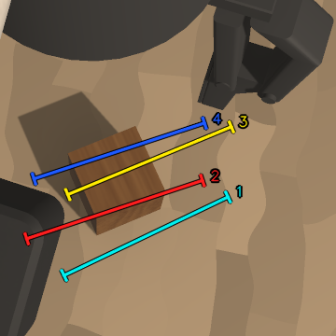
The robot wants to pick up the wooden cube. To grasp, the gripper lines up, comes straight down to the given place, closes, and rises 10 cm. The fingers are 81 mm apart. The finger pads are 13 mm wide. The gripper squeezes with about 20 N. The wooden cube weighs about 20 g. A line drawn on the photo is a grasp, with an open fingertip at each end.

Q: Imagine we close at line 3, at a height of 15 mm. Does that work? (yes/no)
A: yes
